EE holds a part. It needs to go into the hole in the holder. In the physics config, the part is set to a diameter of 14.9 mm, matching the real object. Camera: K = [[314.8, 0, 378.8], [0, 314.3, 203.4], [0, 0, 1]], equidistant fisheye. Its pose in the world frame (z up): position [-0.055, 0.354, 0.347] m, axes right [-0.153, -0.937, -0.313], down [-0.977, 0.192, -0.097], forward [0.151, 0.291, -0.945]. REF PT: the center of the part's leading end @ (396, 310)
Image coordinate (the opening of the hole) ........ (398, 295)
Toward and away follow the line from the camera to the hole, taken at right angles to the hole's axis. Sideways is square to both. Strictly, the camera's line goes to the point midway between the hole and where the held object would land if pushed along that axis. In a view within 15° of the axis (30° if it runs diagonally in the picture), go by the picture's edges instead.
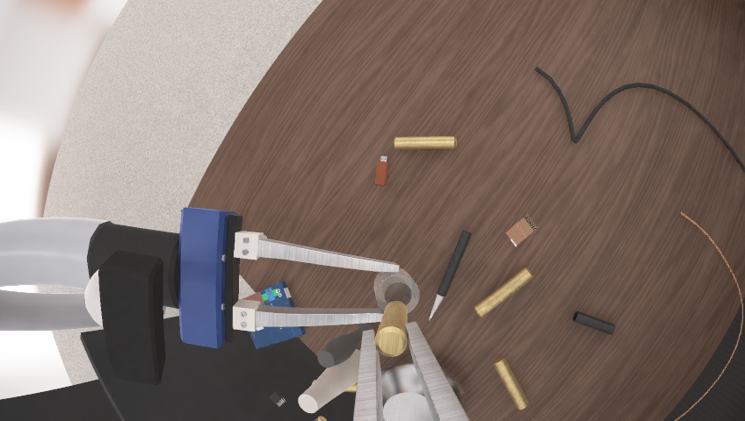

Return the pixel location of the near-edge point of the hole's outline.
(392, 283)
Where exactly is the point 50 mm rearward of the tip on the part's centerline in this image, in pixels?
(392, 330)
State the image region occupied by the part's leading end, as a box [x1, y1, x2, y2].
[388, 303, 404, 318]
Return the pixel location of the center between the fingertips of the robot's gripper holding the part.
(391, 336)
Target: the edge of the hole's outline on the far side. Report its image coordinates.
(403, 307)
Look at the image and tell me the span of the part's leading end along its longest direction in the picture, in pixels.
16 px
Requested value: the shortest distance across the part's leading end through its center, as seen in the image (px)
15 px
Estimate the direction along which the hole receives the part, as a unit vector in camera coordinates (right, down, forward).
[-0.06, 0.04, 1.00]
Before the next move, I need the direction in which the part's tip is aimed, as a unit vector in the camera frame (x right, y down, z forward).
[0.09, 0.13, 0.99]
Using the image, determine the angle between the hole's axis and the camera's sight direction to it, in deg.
15.9°
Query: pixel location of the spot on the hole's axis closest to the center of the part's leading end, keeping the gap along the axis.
(400, 299)
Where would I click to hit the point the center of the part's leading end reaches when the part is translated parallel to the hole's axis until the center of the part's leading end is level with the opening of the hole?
(394, 306)
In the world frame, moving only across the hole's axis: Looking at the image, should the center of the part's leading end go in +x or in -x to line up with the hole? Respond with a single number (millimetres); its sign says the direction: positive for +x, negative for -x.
7.2
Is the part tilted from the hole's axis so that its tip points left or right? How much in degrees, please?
right, 5.9°
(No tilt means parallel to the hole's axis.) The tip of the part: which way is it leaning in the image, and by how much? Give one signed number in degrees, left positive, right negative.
-5.9°
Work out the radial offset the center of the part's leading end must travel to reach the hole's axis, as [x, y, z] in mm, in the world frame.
[7.2, -3.9, -0.6]
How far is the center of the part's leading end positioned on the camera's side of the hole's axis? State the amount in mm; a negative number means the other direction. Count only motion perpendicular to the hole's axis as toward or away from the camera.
-6.0
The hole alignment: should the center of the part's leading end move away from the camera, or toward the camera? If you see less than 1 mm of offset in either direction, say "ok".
toward
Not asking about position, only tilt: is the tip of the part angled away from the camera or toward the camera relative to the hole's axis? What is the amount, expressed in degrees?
away, 8.0°
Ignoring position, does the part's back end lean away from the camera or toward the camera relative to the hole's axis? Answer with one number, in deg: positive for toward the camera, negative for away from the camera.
8.0
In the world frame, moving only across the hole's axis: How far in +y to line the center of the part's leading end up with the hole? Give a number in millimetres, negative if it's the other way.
-3.9
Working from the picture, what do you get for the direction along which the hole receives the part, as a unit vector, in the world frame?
[0.12, 0.36, -0.93]
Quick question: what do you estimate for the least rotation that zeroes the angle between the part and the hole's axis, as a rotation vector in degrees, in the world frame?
[8, -6, -1]
